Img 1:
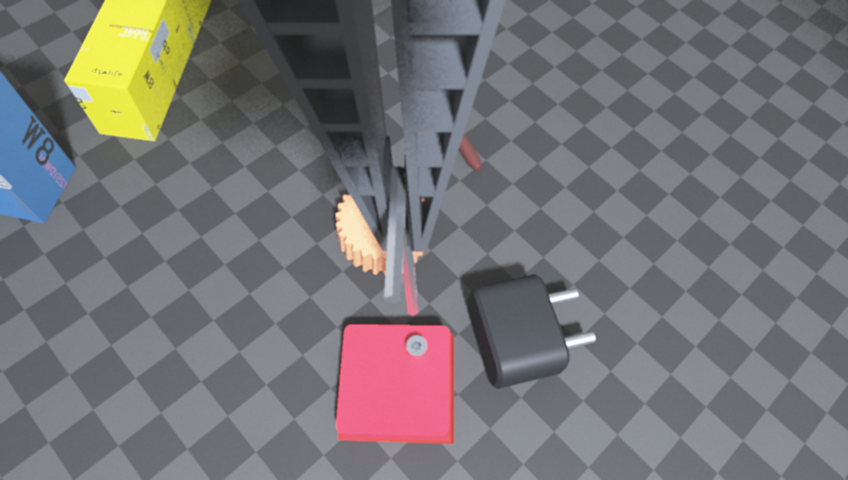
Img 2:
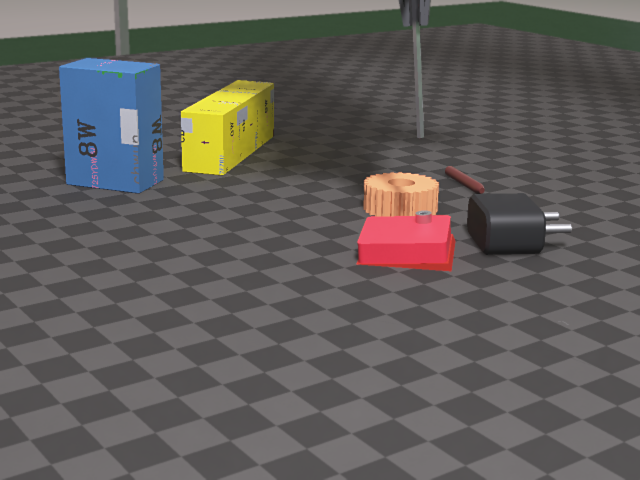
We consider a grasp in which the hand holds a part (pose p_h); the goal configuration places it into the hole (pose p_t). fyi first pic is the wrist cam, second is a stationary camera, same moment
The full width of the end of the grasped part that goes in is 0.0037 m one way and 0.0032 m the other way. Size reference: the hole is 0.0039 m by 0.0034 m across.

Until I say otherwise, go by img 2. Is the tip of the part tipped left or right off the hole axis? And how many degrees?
0 degrees
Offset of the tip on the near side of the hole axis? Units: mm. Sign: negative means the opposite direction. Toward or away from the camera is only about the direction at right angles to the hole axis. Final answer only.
0
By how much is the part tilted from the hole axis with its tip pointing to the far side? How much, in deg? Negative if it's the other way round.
0
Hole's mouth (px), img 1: (416, 345)
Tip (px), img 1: (413, 310)
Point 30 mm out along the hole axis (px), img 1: (413, 318)
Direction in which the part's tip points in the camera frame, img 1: [0.02, 0.46, 0.89]
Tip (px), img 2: (420, 137)
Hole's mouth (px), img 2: (423, 212)
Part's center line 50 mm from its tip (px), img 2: (416, 30)
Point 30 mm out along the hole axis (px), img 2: (421, 152)
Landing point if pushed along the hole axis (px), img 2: (423, 212)
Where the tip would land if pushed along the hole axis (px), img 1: (416, 345)
